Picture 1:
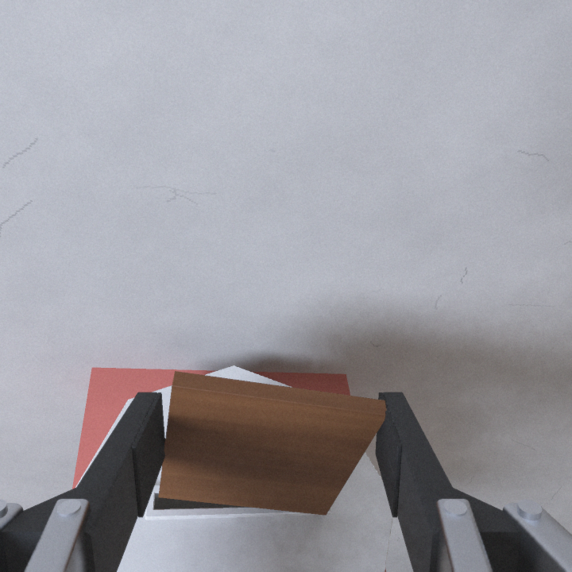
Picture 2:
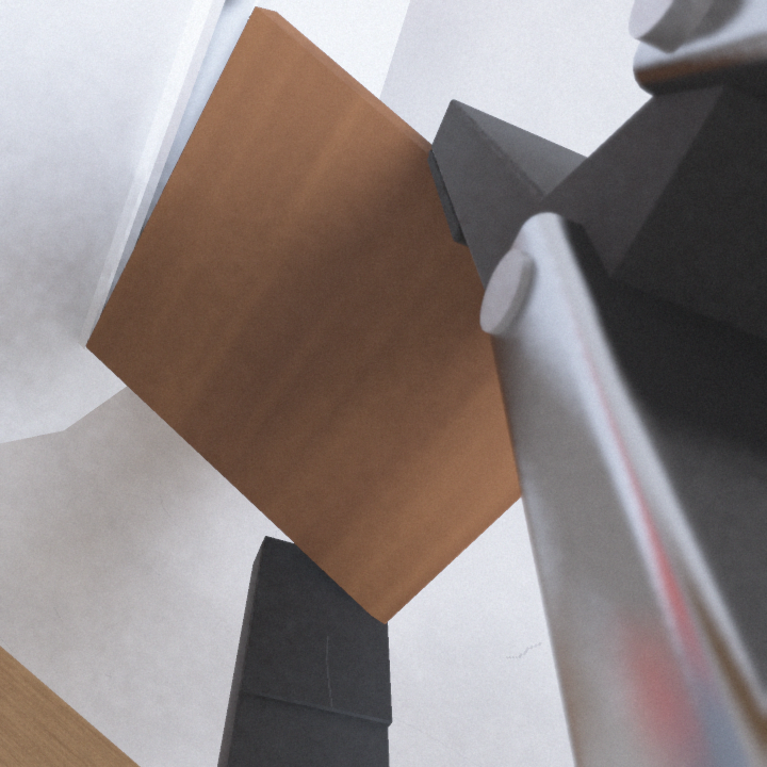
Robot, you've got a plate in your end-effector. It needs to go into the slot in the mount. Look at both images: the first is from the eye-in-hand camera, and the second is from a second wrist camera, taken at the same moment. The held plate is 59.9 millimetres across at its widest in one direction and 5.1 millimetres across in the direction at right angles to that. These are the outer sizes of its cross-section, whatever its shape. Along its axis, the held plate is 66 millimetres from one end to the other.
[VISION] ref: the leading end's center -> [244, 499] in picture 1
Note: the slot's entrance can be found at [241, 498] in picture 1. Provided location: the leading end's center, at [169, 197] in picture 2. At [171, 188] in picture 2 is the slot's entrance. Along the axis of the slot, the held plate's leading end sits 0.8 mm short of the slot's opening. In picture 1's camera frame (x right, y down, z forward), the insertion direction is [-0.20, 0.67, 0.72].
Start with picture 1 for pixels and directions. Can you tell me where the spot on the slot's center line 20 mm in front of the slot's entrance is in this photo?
[249, 475]
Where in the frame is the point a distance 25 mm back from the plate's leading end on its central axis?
[256, 465]
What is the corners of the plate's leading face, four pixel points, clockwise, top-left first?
[160, 483], [325, 501], [325, 515], [158, 497]
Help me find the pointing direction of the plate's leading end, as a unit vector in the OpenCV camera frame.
[-0.21, 0.70, 0.68]
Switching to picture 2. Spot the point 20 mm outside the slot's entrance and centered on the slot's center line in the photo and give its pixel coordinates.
[266, 277]
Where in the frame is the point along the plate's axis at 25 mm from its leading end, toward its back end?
[293, 309]
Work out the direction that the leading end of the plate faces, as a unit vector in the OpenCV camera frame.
[-0.74, -0.67, 0.09]
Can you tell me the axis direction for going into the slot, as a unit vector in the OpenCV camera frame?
[-0.73, -0.67, 0.14]
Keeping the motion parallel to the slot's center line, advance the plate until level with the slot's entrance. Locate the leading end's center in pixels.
[165, 194]
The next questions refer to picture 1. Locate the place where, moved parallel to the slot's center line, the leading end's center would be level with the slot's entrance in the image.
[244, 500]
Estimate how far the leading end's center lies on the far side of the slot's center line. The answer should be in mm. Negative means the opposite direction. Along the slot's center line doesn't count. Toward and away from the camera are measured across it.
0
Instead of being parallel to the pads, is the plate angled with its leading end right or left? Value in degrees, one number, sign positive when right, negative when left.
-12
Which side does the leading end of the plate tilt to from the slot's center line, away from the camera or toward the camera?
toward
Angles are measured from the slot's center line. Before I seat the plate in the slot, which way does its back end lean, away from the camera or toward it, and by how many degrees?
Away from the camera, by 3 degrees.
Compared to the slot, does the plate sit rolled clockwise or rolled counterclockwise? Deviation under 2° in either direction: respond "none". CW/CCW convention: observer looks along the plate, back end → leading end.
clockwise
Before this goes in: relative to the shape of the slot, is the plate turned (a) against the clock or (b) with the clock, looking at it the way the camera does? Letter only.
b
